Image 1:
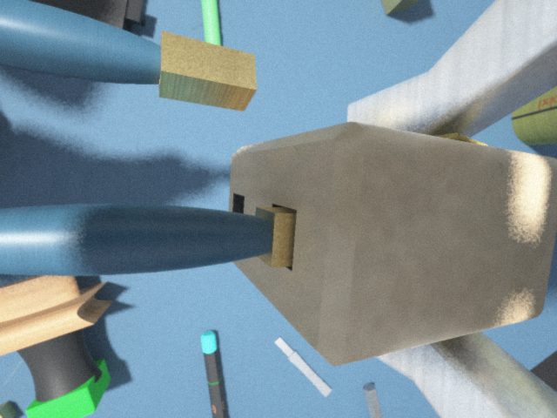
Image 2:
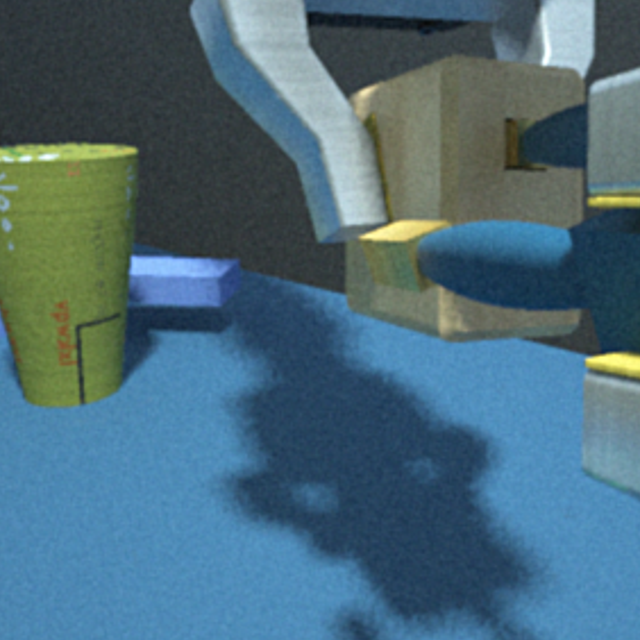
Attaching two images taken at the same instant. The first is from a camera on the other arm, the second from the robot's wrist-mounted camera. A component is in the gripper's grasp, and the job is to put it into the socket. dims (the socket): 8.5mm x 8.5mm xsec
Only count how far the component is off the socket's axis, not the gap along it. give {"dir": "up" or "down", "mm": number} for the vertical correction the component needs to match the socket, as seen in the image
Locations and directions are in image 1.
{"dir": "down", "mm": 27.5}
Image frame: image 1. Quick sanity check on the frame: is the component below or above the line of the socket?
Above
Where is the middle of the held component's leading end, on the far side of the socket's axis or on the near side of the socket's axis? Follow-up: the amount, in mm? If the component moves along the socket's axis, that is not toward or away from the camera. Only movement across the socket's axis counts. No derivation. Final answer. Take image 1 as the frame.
Near side, 3.6 mm
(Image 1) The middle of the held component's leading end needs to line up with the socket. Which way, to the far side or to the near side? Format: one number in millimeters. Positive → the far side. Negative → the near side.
3.6
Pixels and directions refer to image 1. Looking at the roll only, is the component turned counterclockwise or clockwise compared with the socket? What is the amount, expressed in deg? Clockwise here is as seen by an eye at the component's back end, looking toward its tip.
Counterclockwise, 20.0°
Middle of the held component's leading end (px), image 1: (249, 84)
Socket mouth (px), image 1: (237, 213)
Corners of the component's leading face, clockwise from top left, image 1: (255, 54), (257, 90), (244, 111), (242, 79)
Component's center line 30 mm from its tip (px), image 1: (70, 46)
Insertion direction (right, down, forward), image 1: [0.91, 0.02, 0.42]
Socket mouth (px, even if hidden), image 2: (524, 281)
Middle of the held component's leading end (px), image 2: (386, 252)
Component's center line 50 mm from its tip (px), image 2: (587, 273)
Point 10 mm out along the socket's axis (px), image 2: (558, 286)
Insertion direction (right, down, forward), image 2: [-0.43, -0.06, 0.90]
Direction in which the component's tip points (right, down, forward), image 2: [-0.43, -0.06, 0.90]
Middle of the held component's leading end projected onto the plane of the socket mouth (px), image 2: (384, 251)
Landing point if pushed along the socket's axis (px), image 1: (253, 85)
